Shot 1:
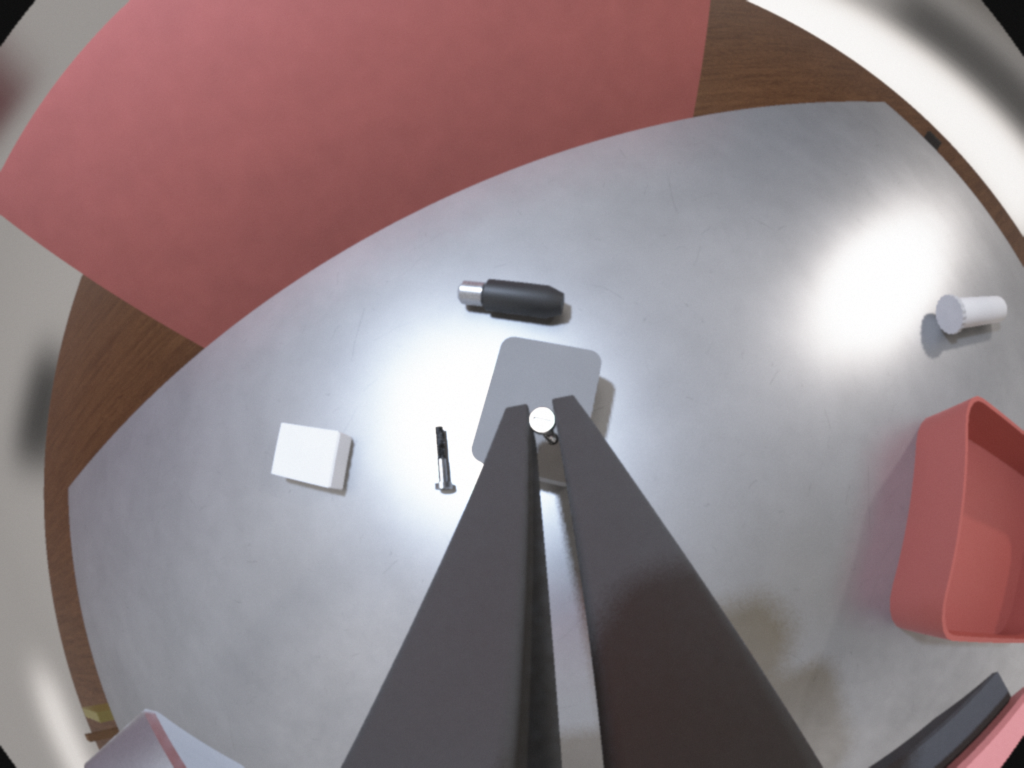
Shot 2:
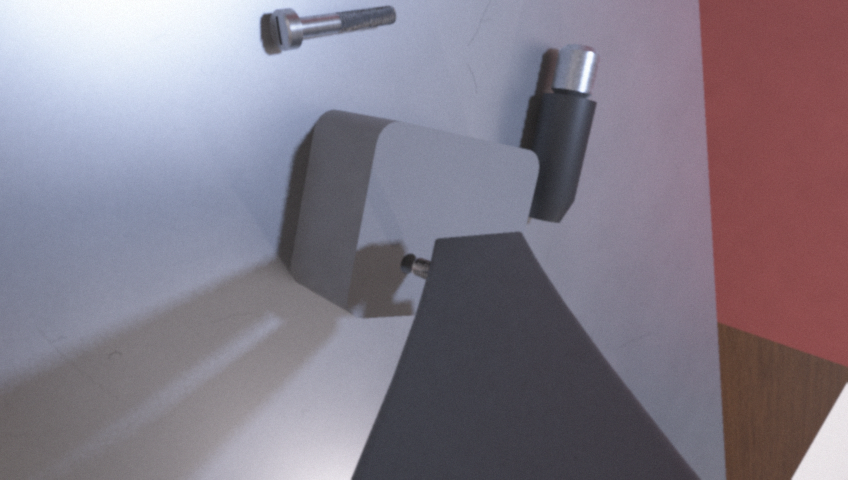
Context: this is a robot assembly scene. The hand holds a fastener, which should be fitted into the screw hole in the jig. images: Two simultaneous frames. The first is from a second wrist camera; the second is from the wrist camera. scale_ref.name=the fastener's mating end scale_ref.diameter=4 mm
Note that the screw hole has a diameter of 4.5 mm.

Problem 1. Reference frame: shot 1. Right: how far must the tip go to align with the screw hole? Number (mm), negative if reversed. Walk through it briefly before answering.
Tip at (550, 437), screw hole at (552, 438)
Gap along the axis ≈ 3.5 mm
Pushed straight in, it lands at (551, 439)
Its miss has a component of 1.4 px left
Scale that way ≈ 2.81 px/mm
Offset = 1.4 / 2.81 = 0.5 mm
Final answer: 0.5

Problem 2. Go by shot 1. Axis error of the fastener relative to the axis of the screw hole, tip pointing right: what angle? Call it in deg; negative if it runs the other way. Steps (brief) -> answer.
Tip at (550, 437)
20 mm back along its center line: (544, 425)
If it were straight, that would be at (546, 424)
The difference has a component of 2.0 px left
At about 3.37 px/mm, that's 2.0 / 3.37 = 0.6 mm
Its tail end leans asin(0.6 / 20) = 2° that way, so its tip points right
Final answer: 2

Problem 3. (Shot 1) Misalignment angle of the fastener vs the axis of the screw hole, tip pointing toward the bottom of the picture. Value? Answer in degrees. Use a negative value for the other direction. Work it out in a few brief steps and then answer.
Tip at (550, 437)
20 mm back along its center line: (544, 425)
If it were straight, that would be at (546, 424)
The difference has a component of 0.4 px toward the bottom of the picture
At about 3.29 px/mm, that's 0.4 / 3.29 = 0.1 mm
Its tail end leans asin(0.1 / 20) = 0° that way
Final answer: 0
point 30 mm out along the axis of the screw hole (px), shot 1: (546, 418)
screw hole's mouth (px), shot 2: (408, 263)
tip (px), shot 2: (418, 266)
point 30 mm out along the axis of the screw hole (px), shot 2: (519, 311)
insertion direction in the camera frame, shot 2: [-0.66, -0.25, 0.71]
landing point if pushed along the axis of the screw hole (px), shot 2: (407, 261)
